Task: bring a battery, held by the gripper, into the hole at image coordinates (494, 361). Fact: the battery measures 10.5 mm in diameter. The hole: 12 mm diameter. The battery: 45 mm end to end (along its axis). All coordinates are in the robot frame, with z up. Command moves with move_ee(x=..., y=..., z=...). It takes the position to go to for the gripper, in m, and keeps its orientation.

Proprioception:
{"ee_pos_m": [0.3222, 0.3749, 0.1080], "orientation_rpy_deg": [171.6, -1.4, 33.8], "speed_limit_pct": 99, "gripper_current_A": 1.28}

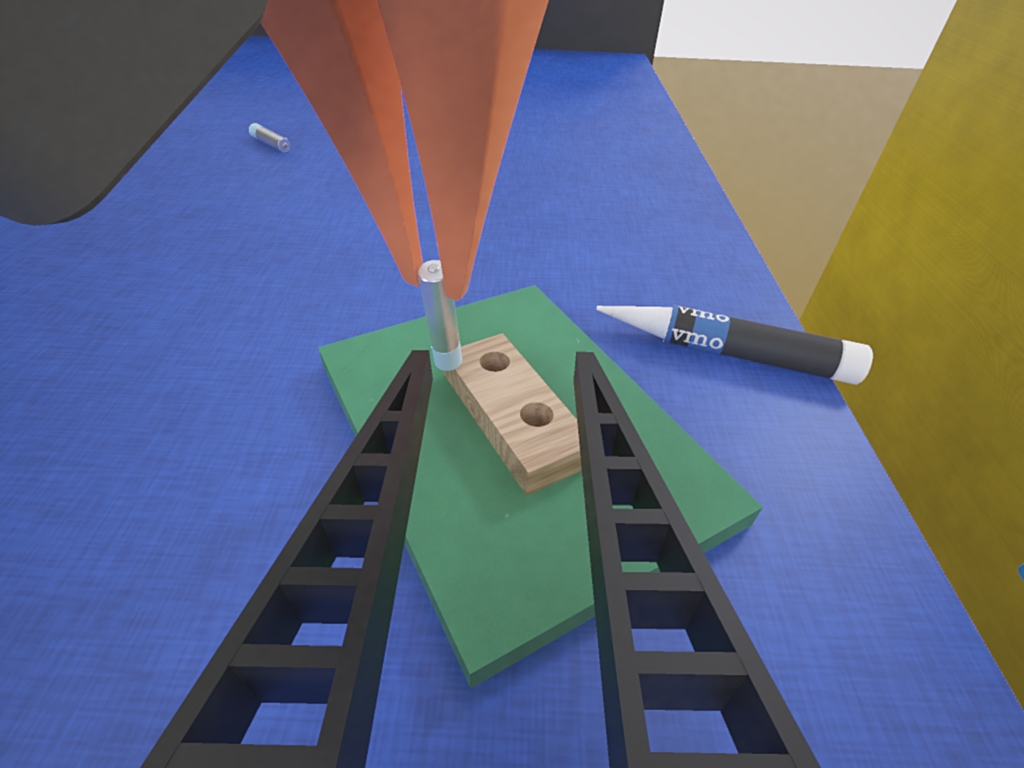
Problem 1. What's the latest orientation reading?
[171.6, -1.4, 33.8]
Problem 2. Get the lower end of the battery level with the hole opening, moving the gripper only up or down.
move_ee(x=0.3222, y=0.3749, z=0.1055)
